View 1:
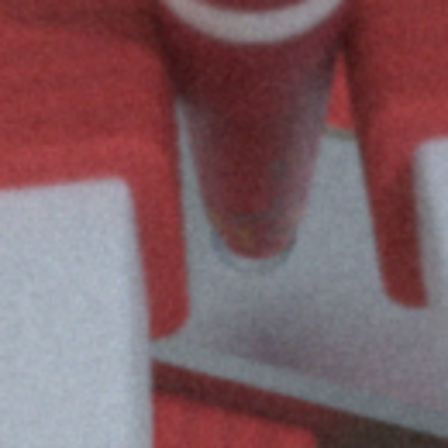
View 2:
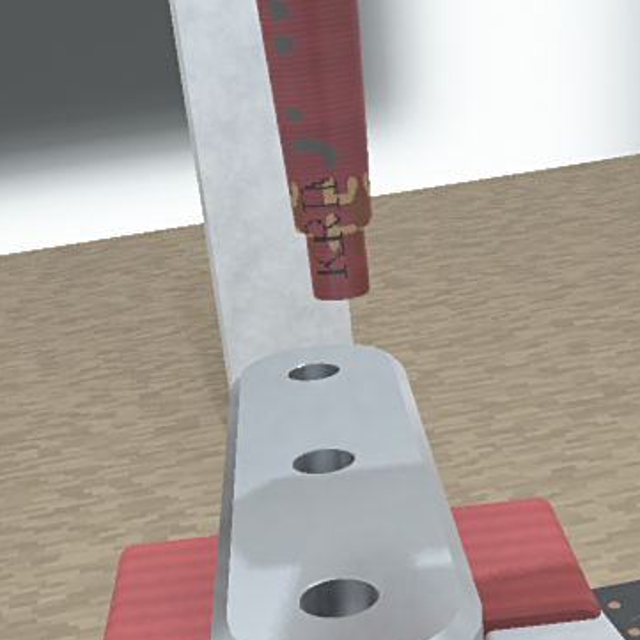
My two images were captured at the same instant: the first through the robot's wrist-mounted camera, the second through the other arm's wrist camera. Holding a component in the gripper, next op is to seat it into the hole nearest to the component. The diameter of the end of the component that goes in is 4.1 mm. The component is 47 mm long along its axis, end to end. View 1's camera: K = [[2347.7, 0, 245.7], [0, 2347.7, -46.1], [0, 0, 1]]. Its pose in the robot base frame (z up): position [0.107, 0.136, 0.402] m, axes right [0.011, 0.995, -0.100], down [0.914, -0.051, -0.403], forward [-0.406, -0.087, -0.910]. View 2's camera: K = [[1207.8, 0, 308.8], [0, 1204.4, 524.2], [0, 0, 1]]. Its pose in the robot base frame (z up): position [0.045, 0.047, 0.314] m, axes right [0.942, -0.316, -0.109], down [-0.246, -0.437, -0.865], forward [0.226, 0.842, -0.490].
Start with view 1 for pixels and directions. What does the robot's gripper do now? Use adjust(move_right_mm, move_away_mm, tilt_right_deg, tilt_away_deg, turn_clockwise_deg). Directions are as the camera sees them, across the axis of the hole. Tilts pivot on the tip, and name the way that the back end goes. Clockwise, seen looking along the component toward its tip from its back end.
adjust(-0.1, 3.0, -2, 0, 0)
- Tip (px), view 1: (255, 222)
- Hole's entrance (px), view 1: (254, 232)
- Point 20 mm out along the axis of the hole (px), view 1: (239, 117)
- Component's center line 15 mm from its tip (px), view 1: (254, 127)
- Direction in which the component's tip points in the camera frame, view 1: [0.01, 0.39, 0.92]
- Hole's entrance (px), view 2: (323, 460)
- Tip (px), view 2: (342, 293)
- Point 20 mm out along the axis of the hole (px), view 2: (290, 187)
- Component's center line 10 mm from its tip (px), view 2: (324, 148)
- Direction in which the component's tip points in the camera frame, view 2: [0.13, 0.91, 0.41]
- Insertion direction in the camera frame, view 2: [0.11, 0.89, 0.43]
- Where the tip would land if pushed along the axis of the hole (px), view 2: (358, 449)
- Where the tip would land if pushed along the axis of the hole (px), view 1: (263, 283)
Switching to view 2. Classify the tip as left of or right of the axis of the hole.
Right
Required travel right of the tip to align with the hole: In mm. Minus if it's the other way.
-3
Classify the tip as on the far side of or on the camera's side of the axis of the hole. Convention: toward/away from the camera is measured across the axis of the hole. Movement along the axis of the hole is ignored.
Far side
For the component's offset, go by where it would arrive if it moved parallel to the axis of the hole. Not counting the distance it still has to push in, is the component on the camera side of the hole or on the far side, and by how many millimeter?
On the far side, 1 mm.
